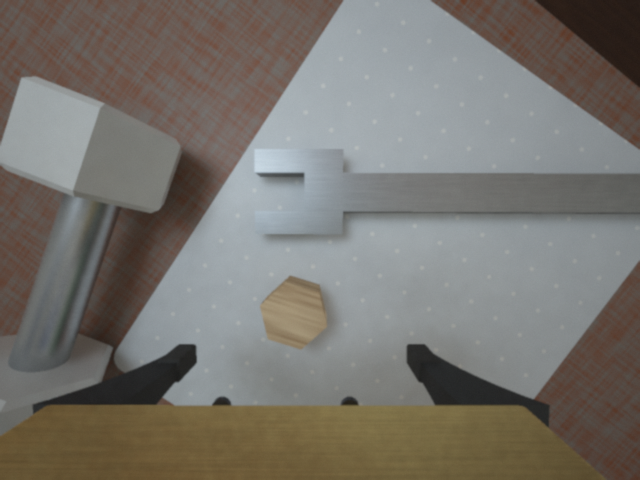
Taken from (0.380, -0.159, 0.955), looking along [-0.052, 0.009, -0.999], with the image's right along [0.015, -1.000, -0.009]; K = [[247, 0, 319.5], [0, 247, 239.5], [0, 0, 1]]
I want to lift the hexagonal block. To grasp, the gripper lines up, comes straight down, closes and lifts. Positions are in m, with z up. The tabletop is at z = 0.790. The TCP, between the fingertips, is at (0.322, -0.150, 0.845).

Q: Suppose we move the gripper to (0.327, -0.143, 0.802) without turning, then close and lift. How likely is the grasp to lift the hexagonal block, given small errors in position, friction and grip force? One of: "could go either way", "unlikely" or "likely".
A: likely
